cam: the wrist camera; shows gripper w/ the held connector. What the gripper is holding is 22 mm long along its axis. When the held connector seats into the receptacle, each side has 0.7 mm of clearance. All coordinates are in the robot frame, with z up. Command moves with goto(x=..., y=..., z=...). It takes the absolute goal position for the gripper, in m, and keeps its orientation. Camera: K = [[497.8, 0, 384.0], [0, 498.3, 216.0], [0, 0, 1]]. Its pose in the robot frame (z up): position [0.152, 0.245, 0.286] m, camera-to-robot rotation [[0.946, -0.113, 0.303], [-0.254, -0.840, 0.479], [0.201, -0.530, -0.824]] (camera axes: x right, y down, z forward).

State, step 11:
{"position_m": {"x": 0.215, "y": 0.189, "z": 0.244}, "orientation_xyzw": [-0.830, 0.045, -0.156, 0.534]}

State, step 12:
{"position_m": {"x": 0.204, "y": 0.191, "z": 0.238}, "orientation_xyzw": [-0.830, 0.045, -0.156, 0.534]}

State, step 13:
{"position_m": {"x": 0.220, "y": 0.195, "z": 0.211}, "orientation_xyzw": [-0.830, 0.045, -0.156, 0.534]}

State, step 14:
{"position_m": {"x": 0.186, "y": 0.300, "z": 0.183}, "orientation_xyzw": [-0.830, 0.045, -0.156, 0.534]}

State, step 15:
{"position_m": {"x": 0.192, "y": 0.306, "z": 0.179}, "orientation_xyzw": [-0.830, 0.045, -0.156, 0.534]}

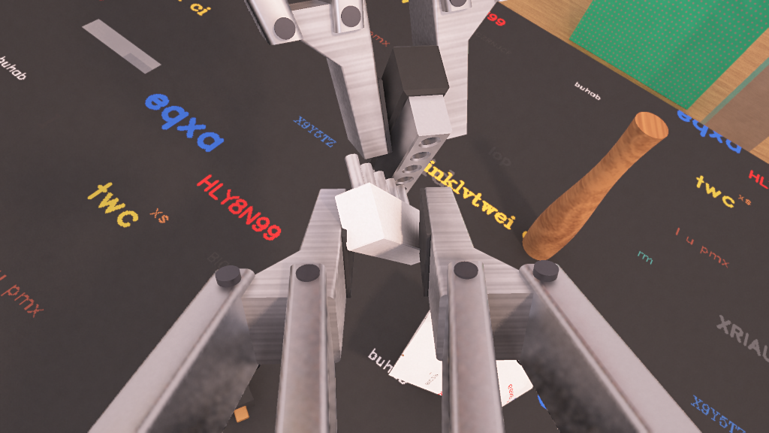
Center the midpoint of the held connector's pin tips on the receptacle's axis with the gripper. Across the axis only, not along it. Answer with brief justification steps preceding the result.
Now at {"x": 0.192, "y": 0.306, "z": 0.179}
Move by {"x": 0.010, "y": 0.000, "z": 0.000}
x: 0.192 + 0.010 = 0.202
y: 0.306 + 0.000 = 0.306
z: 0.179 + 0.000 = 0.179
Answer: goto(x=0.202, y=0.306, z=0.179)
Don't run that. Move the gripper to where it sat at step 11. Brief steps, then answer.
Now at {"x": 0.192, "y": 0.306, "z": 0.179}
Move by {"x": 0.023, "y": -0.117, "z": 0.065}
x: 0.192 + 0.023 = 0.215
y: 0.306 - 0.117 = 0.189
z: 0.179 + 0.065 = 0.244
Answer: goto(x=0.215, y=0.189, z=0.244)
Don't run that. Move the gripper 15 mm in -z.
goto(x=0.192, y=0.306, z=0.164)
